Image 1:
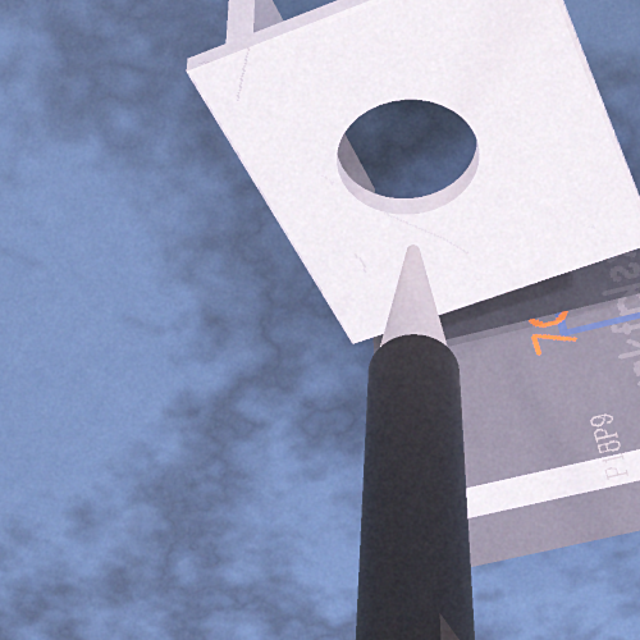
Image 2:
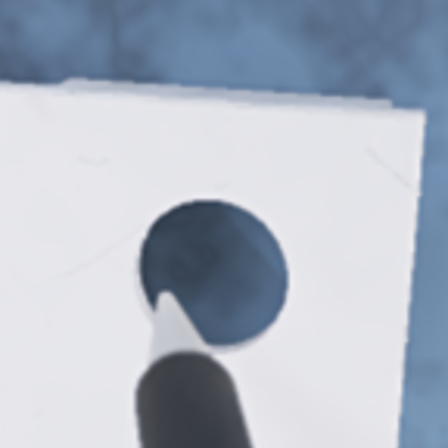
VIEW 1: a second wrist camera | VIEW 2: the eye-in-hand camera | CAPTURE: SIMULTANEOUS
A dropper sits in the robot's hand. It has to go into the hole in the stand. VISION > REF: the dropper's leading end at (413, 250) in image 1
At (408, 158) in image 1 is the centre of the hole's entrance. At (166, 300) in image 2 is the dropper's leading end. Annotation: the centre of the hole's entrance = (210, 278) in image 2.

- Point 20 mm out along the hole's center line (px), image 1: (420, 294)
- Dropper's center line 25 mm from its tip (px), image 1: (413, 392)
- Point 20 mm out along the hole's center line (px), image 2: (171, 343)
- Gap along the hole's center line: 11 mm
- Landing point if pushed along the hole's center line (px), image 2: (189, 266)
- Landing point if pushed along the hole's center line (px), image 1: (406, 176)
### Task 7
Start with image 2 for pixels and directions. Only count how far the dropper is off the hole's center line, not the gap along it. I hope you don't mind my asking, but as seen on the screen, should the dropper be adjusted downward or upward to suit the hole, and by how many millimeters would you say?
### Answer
Downward, 1 mm
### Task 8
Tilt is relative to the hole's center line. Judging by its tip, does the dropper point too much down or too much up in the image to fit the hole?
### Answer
up
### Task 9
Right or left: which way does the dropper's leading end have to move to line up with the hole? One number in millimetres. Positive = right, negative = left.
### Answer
2
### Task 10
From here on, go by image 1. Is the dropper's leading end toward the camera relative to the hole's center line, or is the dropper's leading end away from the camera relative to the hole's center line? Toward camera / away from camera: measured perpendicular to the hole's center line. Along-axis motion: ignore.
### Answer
Away
